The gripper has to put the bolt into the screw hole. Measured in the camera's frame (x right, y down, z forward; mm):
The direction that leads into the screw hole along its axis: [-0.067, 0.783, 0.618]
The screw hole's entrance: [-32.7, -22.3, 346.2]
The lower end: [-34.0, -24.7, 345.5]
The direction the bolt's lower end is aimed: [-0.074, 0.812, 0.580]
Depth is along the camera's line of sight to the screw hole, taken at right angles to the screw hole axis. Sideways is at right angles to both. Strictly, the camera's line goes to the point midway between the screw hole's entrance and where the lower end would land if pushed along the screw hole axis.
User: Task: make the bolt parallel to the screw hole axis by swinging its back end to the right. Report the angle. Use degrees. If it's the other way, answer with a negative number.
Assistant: -1

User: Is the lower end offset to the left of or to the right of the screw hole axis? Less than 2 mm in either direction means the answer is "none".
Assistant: none

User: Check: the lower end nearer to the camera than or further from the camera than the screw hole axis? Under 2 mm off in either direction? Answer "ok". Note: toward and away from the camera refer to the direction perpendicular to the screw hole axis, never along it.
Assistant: ok

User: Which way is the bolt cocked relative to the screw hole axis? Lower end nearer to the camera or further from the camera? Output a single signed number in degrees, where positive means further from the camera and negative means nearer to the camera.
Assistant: -3
